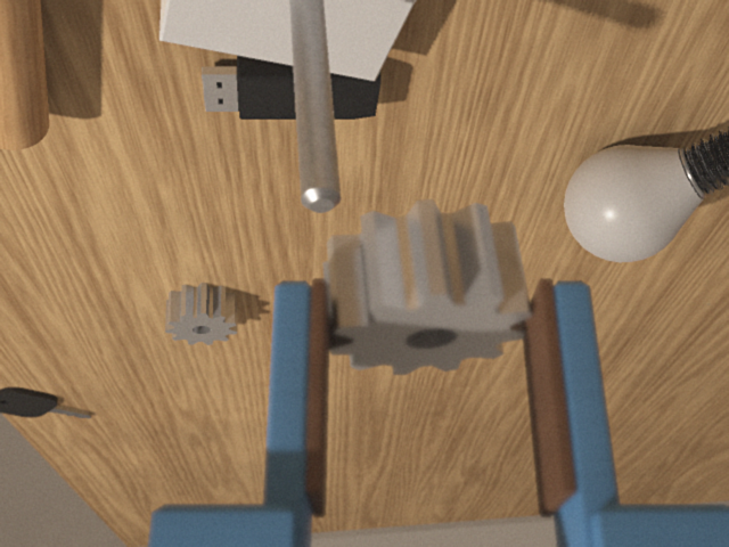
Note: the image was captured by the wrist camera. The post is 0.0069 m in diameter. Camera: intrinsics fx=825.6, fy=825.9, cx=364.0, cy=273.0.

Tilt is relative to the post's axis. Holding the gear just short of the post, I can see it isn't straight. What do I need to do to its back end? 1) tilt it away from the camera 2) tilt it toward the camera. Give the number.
2
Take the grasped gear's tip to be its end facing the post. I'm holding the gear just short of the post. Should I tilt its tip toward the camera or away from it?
Away from the camera.
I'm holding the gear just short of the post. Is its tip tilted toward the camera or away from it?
Toward the camera.
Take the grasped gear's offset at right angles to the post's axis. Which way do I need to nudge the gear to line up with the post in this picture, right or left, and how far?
Left, 14.3 mm
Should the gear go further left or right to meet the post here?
left
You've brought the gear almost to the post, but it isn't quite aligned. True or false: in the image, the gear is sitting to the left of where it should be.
False
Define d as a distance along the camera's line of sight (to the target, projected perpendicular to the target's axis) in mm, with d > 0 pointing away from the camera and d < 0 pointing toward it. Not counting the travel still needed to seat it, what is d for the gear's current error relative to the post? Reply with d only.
-15.9
